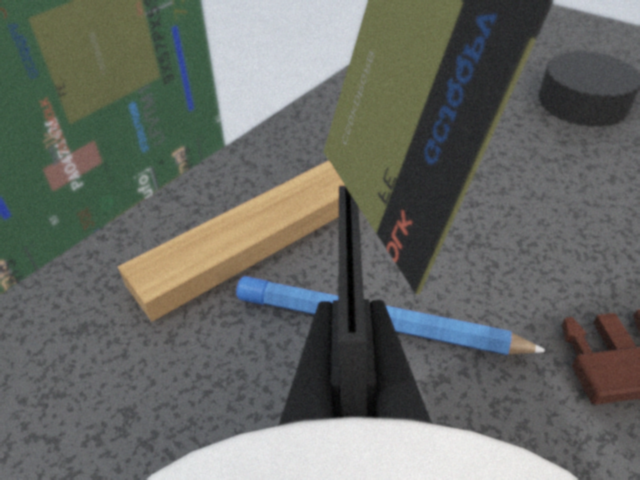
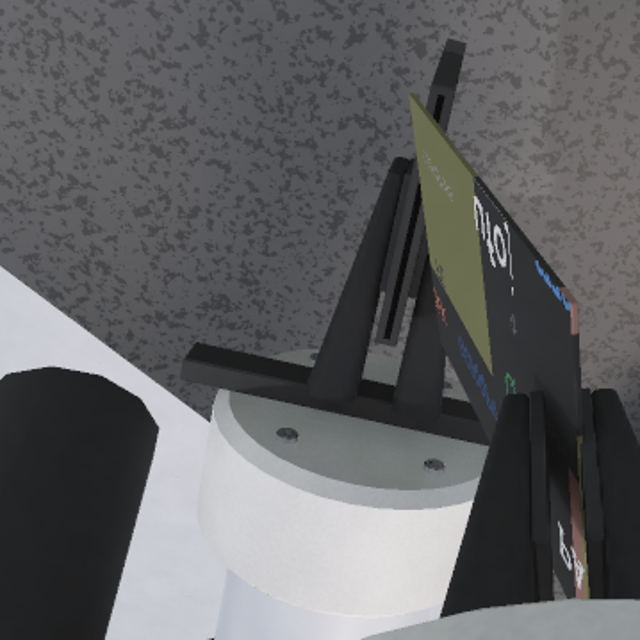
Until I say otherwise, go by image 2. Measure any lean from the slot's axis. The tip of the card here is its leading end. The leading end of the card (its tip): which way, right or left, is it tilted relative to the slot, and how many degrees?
Left, 18°
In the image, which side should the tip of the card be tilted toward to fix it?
Right
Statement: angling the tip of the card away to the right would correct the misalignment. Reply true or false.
true
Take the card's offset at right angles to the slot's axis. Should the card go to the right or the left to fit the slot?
It should go to the left.
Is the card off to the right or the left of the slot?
It's off to the right.
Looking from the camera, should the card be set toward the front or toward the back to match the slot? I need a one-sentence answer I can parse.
It should be set toward the back.
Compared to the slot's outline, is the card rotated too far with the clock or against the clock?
against
